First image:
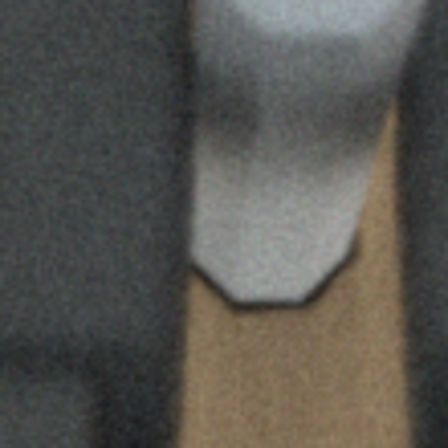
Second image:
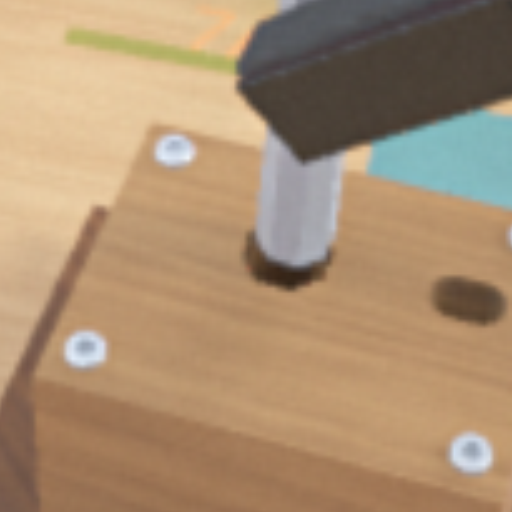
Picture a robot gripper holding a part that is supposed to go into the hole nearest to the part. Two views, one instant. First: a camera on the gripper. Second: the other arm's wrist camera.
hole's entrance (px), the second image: (287, 254)

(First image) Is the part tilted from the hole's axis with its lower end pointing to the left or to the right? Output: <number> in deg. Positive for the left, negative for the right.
1.3
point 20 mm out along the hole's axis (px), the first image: (270, 145)
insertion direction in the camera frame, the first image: [-0.02, 0.34, 0.94]

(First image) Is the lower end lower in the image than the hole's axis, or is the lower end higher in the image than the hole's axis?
lower

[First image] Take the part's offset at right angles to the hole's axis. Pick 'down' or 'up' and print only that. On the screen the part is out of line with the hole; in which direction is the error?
down

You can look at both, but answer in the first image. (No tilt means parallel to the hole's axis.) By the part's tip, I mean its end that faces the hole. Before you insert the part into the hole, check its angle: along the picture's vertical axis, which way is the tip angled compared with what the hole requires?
Up

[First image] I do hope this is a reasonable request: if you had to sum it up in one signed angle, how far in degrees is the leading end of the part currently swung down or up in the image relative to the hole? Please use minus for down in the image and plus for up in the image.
+1.8°
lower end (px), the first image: (267, 221)
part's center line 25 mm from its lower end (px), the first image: (281, 132)
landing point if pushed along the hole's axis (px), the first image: (267, 236)
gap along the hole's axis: 4 mm
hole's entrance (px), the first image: (267, 222)
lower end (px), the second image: (294, 236)
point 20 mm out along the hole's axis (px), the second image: (292, 157)
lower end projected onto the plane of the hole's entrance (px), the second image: (293, 256)

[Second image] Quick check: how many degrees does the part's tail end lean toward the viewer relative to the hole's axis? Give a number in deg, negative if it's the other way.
-0.7
